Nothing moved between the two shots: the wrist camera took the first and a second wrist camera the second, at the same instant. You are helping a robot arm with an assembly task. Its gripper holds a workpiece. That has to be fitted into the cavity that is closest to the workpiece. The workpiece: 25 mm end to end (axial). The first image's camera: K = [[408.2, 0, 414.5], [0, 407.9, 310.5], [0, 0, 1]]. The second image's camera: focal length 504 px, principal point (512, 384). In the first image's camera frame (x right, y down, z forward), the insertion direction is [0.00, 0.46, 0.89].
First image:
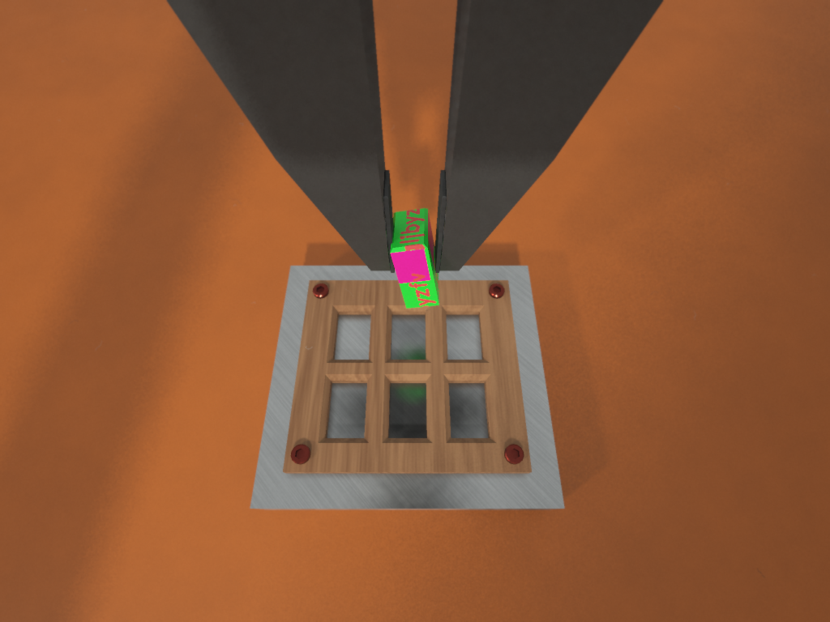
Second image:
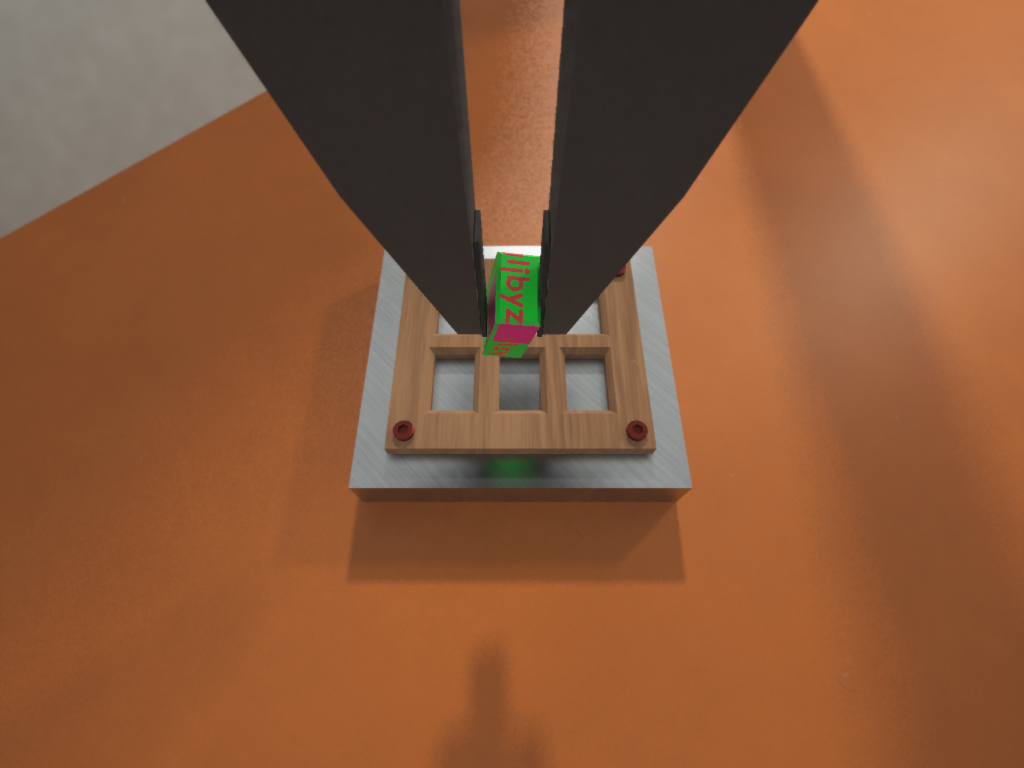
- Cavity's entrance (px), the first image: (408, 332)
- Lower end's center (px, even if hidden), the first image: (423, 288)
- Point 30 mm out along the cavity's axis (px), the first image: (406, 294)
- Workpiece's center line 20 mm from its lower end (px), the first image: (412, 240)
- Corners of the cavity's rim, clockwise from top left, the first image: (391, 309), (425, 309), (426, 357), (390, 357)
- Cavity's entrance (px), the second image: (519, 379)
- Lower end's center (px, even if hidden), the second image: (502, 326)
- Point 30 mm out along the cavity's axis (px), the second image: (521, 327)
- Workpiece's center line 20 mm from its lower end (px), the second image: (515, 295)
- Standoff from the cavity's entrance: 3.20 cm
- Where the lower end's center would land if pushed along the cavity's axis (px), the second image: (503, 382)
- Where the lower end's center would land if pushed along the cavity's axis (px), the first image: (421, 330)
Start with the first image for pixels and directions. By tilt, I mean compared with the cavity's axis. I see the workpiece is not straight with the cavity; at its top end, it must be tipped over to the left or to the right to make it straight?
It must be tipped to the right.
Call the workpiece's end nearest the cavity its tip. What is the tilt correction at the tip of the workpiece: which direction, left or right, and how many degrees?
Left, 10°
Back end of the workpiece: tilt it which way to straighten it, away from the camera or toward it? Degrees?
Toward the camera, 13°
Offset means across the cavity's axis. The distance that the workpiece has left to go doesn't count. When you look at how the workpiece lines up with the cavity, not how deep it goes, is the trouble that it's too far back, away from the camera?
Yes
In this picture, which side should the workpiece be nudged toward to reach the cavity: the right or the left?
It should be nudged toward the left.
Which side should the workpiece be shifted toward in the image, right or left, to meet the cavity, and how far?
Left, 5.2 mm
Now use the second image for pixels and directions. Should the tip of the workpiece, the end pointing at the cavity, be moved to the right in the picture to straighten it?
Yes
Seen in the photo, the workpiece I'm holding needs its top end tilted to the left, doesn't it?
Yes
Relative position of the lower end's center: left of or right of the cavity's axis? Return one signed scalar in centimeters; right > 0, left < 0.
-0.52
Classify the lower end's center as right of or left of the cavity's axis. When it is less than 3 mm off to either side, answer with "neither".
Left
